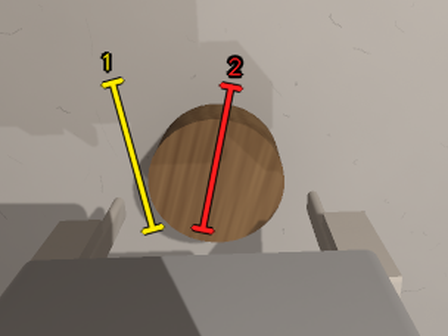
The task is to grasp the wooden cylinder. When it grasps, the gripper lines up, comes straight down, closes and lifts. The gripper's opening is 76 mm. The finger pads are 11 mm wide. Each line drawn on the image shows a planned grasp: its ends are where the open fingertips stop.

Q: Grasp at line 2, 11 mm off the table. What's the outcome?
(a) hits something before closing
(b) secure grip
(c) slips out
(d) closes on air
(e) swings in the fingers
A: b
